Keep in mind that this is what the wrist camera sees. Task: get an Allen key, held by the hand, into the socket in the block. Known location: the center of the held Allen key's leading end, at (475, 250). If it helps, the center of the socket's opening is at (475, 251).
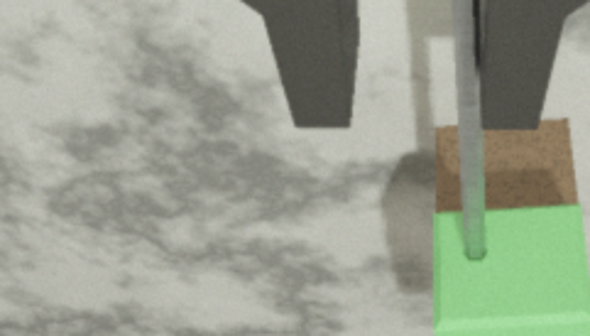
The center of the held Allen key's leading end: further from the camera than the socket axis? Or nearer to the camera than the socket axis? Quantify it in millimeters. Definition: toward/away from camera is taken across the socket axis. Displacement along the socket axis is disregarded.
0.0 mm
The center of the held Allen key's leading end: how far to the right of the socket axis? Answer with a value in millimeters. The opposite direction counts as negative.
0.0
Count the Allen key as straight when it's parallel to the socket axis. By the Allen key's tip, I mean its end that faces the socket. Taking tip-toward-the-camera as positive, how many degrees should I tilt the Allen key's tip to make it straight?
-3 degrees
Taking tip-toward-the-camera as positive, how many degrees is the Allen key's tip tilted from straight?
3 degrees
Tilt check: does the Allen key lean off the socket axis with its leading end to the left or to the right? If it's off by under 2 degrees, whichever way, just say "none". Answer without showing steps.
Left
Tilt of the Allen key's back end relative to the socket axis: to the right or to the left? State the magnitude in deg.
3 degrees right
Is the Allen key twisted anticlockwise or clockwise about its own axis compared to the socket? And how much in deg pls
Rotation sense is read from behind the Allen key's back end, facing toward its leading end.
Hard to tell from this view: somewhere between 17 degrees clockwise and 15 degrees anticlockwise. A closer look or another angle would help.
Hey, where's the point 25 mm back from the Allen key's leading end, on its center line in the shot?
(471, 156)
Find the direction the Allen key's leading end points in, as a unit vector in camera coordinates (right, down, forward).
[0.02, 0.74, 0.67]
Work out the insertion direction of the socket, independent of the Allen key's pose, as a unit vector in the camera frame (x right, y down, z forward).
[0.06, 0.70, 0.71]
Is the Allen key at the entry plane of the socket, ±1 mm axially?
Yes
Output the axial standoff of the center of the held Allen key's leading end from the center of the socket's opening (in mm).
0.3
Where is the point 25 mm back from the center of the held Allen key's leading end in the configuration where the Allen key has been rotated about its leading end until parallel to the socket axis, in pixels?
(465, 163)
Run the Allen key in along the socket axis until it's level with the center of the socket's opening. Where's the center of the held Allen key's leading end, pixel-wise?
(475, 251)
